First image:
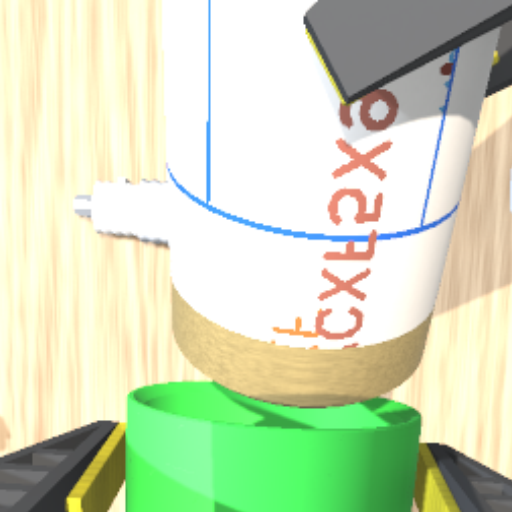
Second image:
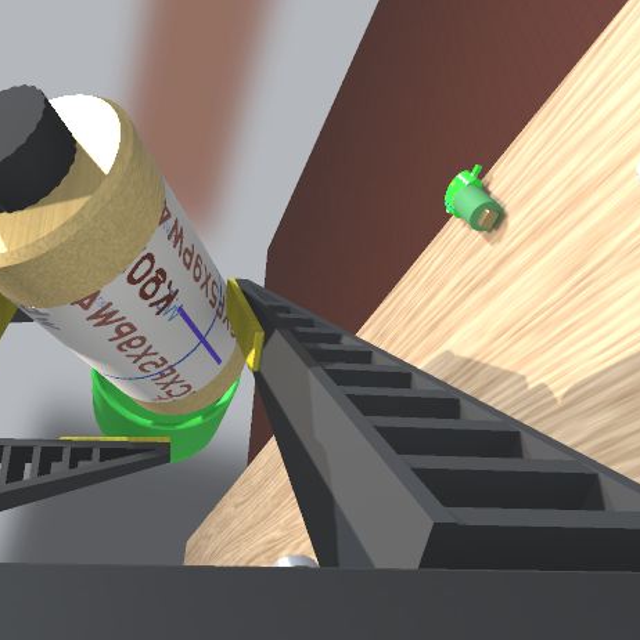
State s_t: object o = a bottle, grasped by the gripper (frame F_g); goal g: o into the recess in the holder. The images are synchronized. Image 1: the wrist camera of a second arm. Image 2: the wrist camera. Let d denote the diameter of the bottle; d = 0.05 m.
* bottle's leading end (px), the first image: (299, 337)
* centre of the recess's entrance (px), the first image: (276, 401)
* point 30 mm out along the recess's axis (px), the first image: (286, 242)
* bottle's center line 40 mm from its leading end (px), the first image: (320, 128)
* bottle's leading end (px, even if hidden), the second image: (183, 350)
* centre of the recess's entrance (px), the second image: (167, 357)
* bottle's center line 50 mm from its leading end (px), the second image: (119, 275)
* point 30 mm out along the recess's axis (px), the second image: (175, 315)
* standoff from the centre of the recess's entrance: 12 mm
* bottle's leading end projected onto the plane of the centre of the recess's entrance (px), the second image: (179, 366)
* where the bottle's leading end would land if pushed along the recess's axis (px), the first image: (294, 398)
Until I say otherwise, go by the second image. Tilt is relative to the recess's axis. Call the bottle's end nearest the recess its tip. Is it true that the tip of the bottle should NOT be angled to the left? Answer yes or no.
no
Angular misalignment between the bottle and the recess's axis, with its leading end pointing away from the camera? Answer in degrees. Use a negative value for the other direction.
7
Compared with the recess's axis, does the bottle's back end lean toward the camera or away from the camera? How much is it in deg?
toward, 7°
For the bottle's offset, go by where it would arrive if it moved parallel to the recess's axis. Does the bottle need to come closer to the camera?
No.
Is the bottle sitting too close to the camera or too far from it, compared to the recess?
Too close
